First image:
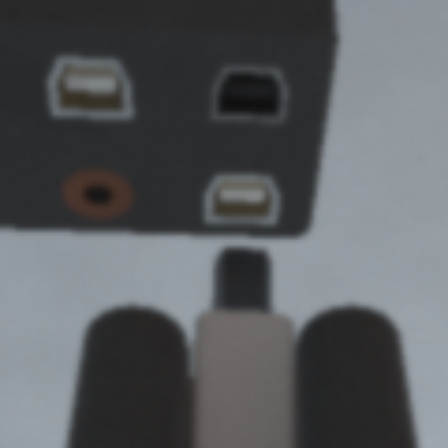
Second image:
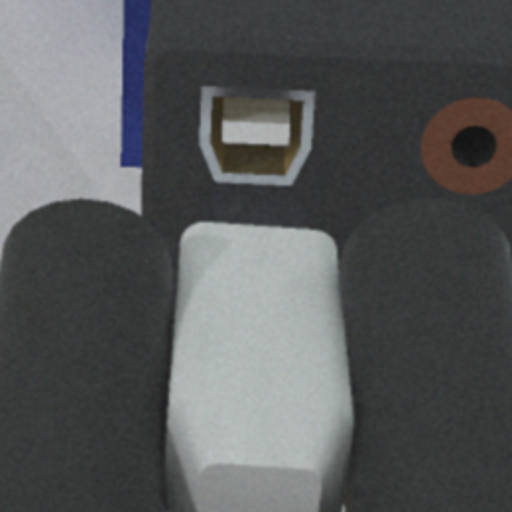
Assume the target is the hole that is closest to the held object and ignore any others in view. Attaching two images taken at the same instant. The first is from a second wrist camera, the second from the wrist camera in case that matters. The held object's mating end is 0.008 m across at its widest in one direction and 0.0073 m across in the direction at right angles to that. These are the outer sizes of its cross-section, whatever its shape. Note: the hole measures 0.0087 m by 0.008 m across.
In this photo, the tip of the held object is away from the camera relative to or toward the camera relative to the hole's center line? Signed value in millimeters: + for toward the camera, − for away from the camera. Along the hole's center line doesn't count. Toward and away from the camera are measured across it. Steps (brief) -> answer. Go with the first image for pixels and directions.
The first image: leading end at (243, 262), hole at (242, 199)
The second image: leading end at (254, 220), hole at (255, 136)
Let g be the gap along the axis, d the offset away from the first image's camera, and s the offset to the right in the first image
s ≈ 0.1 mm
In the first image it looks 8.6 mm out along the axis: 0.73 g + 0.68 d = 8.6
In the second image it looks 7.5 mm out along the axis: 0.42 g - 0.91 d = 7.5
Solving: g = 13.6 mm, d = -2.0 mm
Answer: 2.0

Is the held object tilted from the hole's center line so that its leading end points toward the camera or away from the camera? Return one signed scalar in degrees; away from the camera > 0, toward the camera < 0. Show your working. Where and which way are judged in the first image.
Leading end at (243, 262)
20 mm back along its center line: (242, 386)
If it were straight, that would be at (243, 384)
The difference has a component of 2.4 px away from the camera
At about 4.37 px/mm, that's 2.4 / 4.37 = 0.5 mm
Its tail end leans asin(0.5 / 20) = 1° that way, so its leading end points toward the camera
Answer: -1

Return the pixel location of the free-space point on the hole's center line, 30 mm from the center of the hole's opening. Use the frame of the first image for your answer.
(242, 370)

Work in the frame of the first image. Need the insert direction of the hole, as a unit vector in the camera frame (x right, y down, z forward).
[0.00, -0.79, 0.61]

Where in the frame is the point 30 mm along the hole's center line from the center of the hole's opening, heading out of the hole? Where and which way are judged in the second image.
(255, 292)

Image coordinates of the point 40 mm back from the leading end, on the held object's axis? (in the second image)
(257, 471)

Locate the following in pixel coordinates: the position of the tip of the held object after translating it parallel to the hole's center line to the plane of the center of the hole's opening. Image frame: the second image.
(254, 155)

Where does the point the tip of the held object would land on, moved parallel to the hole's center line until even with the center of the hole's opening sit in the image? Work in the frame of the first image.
(243, 190)
